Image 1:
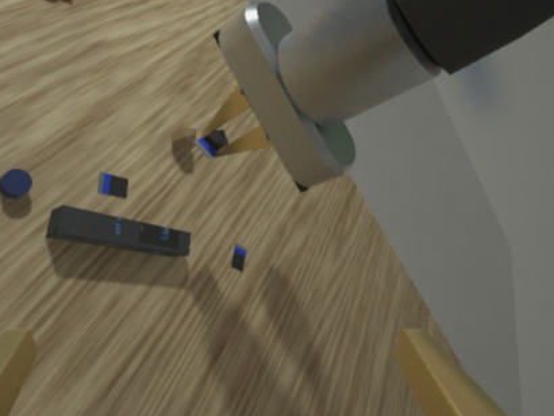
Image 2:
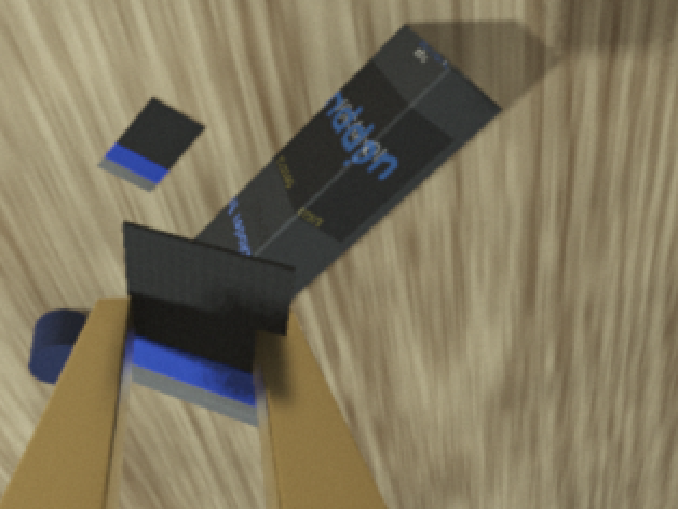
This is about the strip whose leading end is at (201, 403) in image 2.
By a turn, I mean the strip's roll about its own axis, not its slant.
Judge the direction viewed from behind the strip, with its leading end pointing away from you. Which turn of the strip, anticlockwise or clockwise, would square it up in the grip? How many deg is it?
19° anticlockwise

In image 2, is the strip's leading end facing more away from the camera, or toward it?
away
